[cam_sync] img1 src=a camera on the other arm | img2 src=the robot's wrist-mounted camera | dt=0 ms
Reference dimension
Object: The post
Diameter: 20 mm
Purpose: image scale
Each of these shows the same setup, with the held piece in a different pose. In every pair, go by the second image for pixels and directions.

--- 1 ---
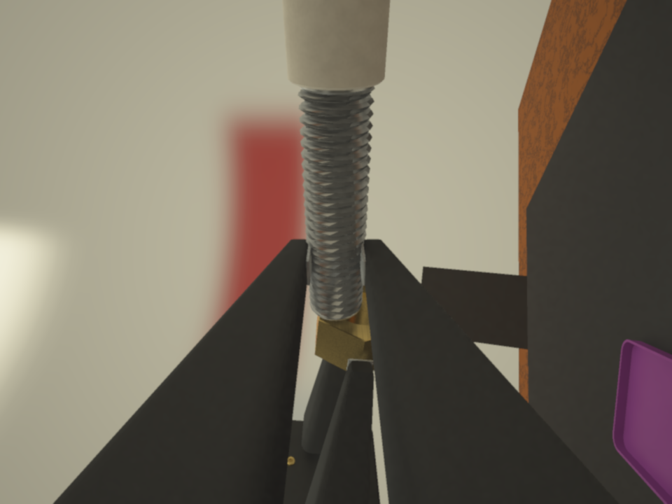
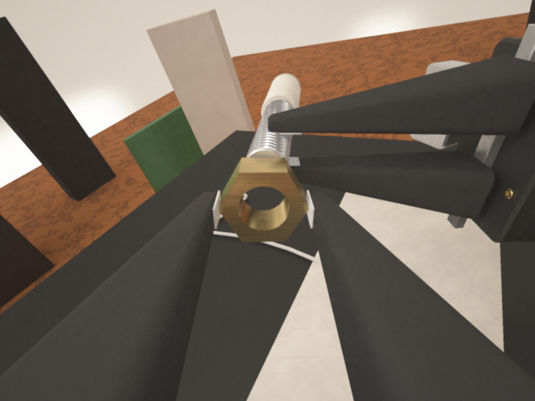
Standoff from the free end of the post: 3 mm

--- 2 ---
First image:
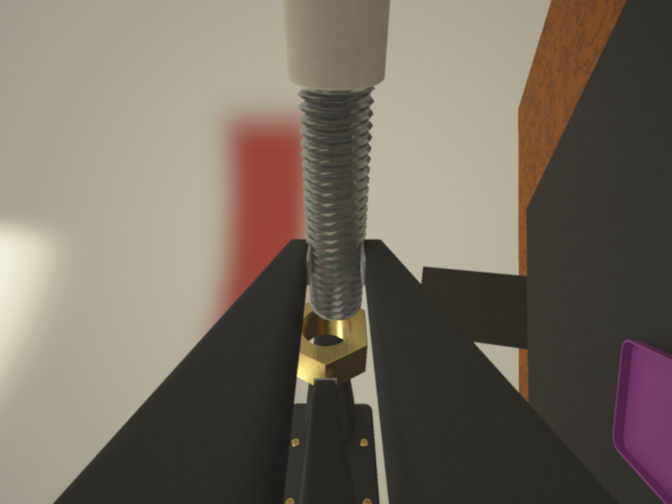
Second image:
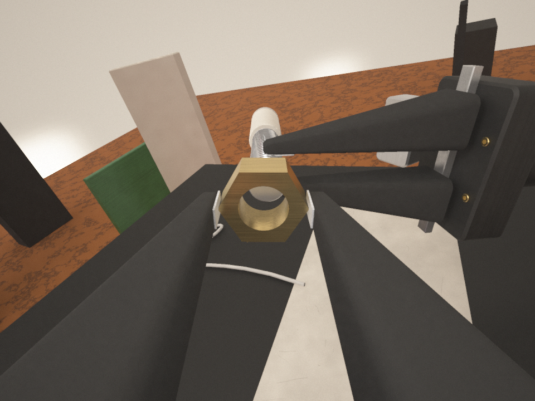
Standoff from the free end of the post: 14 mm

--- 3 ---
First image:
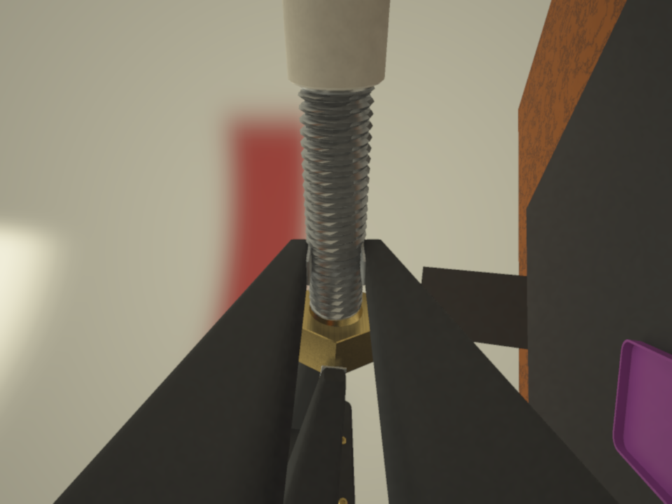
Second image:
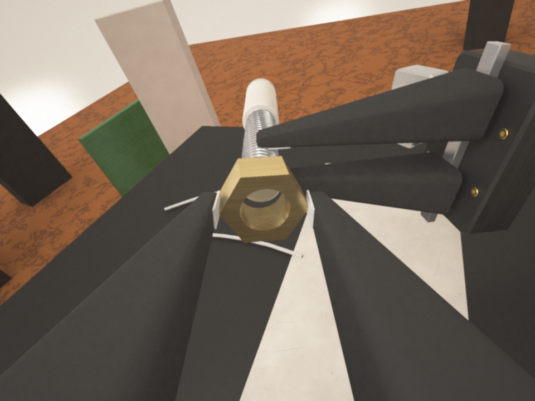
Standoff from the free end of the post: 3 mm
